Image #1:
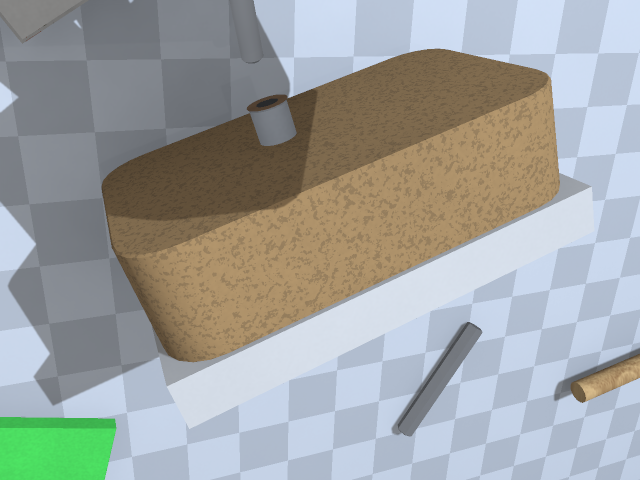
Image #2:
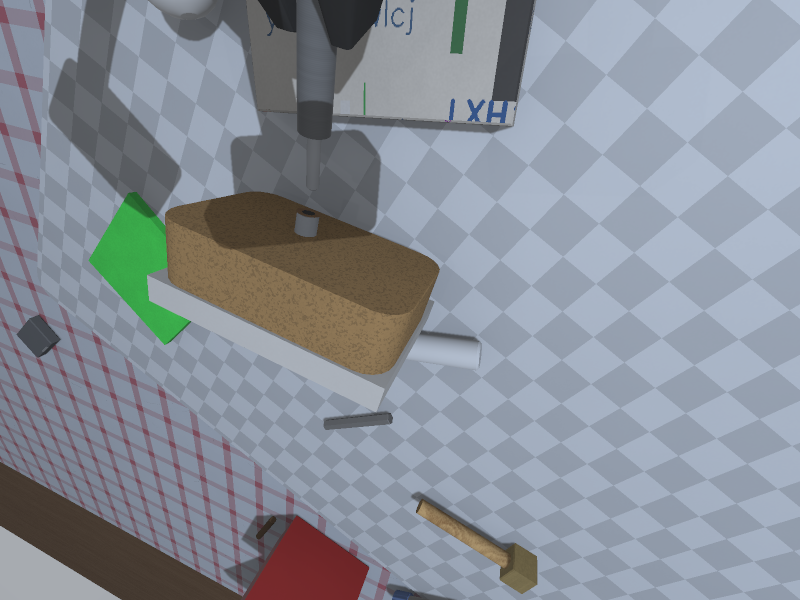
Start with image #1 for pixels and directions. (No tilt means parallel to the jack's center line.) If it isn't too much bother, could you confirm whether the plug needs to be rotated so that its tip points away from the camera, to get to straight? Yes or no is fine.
No
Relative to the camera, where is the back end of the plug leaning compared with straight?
Toward the camera
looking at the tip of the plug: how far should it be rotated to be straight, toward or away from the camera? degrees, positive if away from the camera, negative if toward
-17°
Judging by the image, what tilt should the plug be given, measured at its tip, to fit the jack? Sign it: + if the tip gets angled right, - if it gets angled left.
6°
